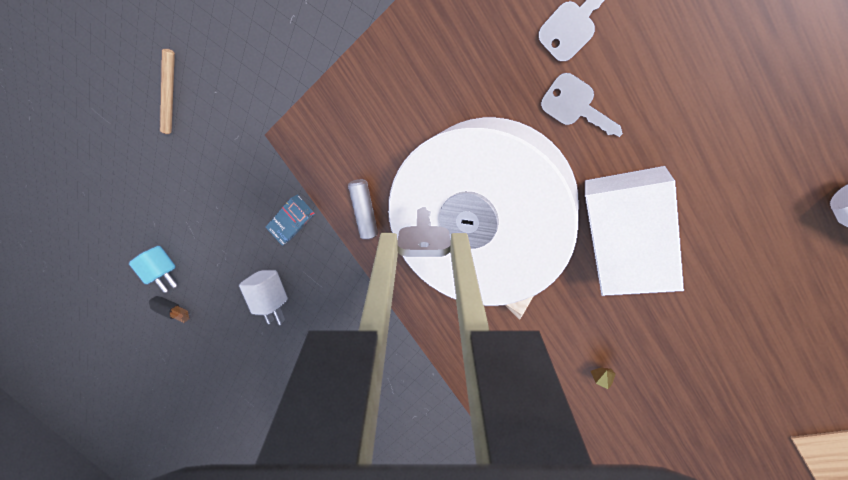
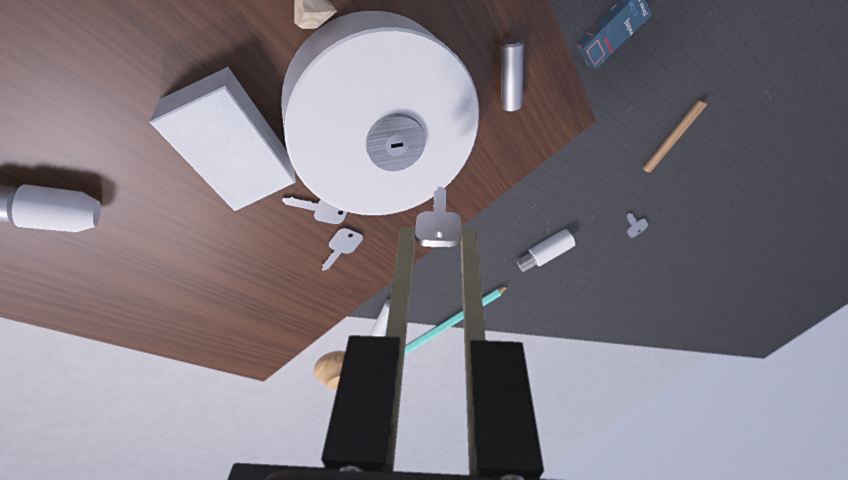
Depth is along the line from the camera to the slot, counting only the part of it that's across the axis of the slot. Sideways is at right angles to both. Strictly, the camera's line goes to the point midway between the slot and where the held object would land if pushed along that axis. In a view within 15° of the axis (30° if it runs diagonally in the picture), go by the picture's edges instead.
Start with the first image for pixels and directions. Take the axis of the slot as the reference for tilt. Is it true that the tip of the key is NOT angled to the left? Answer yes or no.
no
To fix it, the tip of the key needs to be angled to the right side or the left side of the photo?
It needs to be angled to the right side.
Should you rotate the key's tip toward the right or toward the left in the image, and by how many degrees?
Toward the right, 21°
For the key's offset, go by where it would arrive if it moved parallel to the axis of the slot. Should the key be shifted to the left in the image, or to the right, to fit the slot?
It should be shifted to the right.
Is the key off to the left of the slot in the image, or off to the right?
It's off to the left.
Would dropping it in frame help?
Yes
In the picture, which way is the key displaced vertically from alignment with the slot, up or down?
Up
